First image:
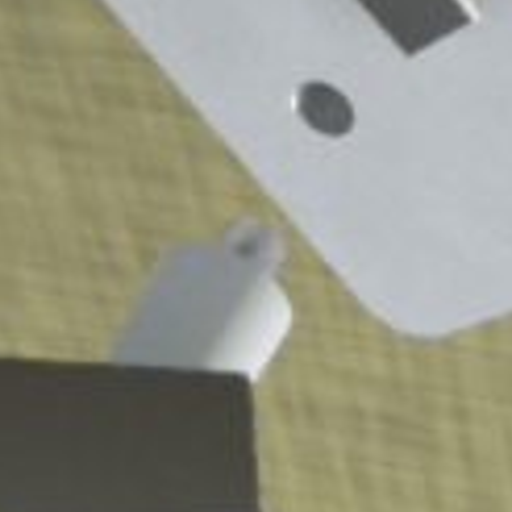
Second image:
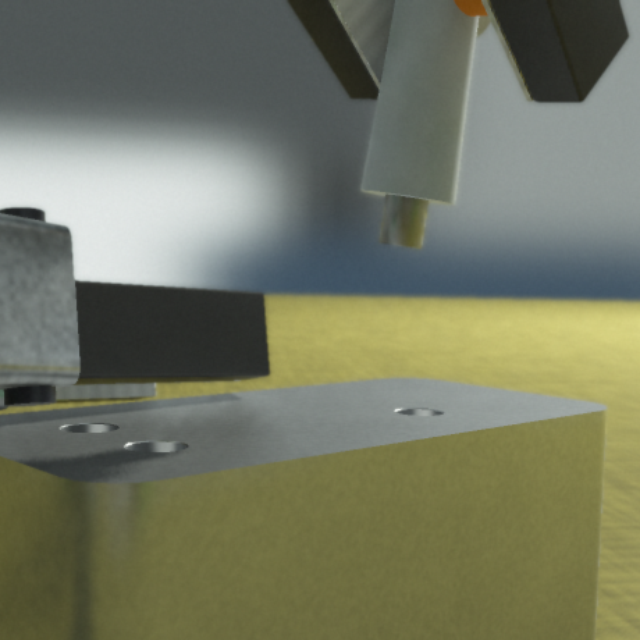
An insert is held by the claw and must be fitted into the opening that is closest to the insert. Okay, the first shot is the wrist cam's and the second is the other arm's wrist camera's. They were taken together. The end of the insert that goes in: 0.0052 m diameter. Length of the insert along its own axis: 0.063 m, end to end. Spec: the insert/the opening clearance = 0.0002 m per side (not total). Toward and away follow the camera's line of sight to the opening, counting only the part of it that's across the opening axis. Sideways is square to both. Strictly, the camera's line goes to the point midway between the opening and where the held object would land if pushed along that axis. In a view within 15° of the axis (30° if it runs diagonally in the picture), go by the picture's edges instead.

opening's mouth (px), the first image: [323, 109]
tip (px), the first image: [256, 238]
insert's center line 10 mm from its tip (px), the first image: [199, 332]
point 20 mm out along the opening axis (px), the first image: [220, 259]
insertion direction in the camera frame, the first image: [0.38, -0.71, 0.59]
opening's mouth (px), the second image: [419, 411]
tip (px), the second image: [400, 246]
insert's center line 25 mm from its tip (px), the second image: [433, 29]
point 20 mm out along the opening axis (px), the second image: [425, 239]
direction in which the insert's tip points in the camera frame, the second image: [-0.15, 0.98, 0.10]
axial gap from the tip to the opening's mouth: 19.1 mm
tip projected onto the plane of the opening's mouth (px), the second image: [394, 407]
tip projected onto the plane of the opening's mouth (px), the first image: [353, 93]

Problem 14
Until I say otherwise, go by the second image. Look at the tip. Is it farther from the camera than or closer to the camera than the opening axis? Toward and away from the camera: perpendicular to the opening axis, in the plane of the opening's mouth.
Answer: farther

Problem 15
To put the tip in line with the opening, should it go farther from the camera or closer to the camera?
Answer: closer

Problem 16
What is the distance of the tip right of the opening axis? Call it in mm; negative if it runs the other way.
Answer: -2.9

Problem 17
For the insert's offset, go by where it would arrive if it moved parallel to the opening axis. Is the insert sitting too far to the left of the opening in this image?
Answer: Yes

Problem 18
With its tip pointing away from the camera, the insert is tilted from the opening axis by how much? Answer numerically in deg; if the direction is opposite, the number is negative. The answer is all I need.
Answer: 0

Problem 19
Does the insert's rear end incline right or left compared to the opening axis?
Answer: right

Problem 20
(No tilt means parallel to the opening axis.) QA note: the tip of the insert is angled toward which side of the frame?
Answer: Left
